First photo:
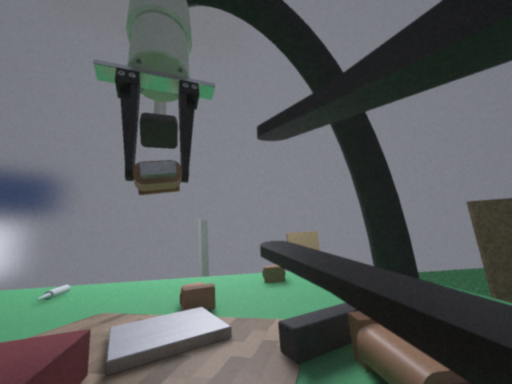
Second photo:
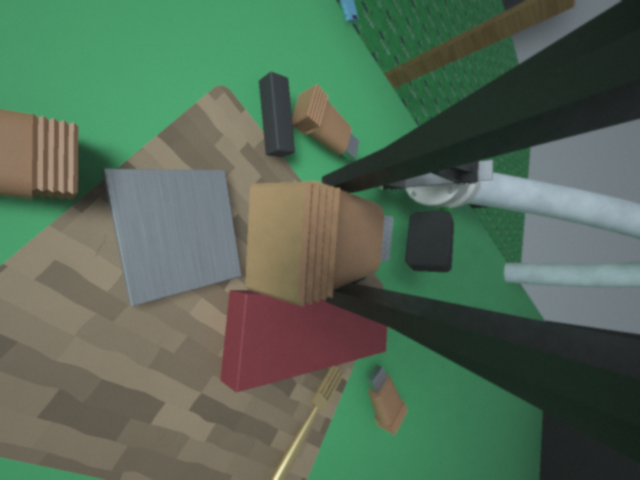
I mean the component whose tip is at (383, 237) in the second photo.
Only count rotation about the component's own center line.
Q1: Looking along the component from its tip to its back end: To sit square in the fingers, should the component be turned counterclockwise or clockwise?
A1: Clockwise

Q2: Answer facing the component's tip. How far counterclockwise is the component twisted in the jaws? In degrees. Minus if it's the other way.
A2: 7

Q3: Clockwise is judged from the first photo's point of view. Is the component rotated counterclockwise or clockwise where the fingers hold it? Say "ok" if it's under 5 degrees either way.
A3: Counterclockwise

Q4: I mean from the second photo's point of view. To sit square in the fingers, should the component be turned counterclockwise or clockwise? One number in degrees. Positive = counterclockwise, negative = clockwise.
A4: 7
